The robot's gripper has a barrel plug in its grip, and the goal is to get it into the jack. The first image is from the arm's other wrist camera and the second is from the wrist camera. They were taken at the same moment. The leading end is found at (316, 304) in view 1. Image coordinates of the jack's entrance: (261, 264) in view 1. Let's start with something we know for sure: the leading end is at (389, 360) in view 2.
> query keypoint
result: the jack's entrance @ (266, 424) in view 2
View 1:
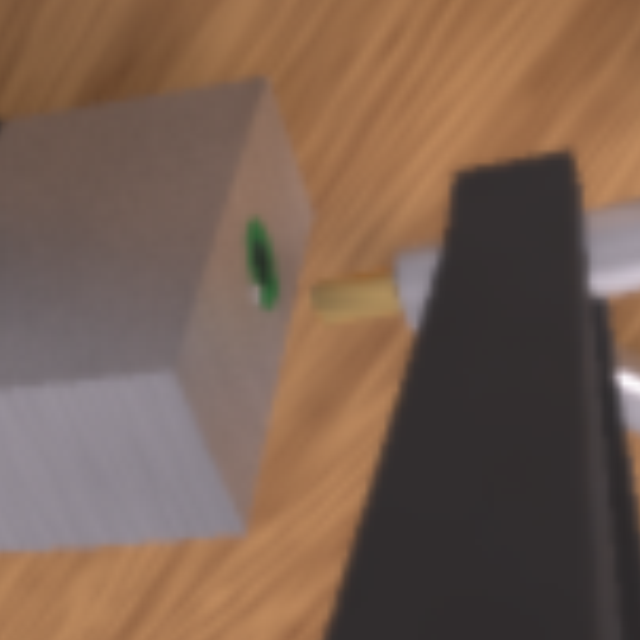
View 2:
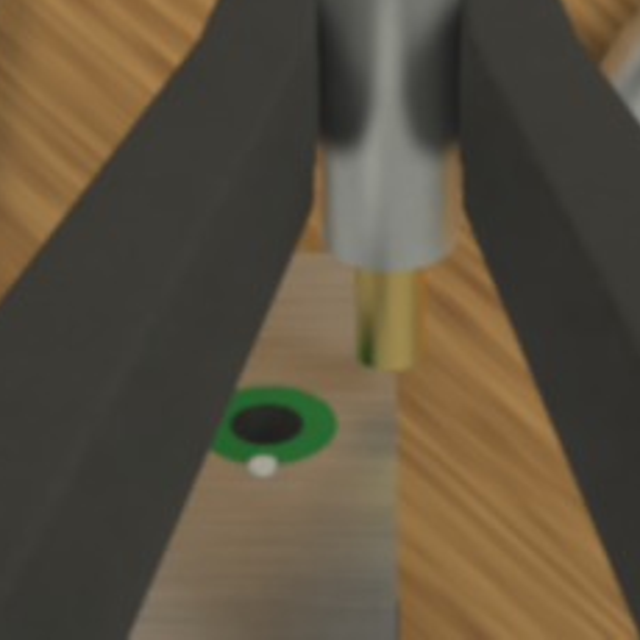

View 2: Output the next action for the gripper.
Move the barrel plug 9.5 mm to the left and 4.0 mm nearer to the camera. Then guide it straight in.
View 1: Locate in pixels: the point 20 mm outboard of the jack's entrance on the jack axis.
(435, 235)
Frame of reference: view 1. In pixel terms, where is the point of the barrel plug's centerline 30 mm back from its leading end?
(569, 258)
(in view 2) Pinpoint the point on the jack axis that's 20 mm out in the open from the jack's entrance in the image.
(263, 194)
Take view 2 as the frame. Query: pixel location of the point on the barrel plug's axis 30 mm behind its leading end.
(388, 7)
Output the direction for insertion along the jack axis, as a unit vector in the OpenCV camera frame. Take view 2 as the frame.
[0.01, 0.92, 0.39]
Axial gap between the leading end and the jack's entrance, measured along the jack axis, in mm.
3.1 mm
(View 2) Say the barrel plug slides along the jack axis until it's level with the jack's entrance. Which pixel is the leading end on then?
(389, 394)
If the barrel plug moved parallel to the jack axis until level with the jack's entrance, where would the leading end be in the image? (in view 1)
(290, 308)
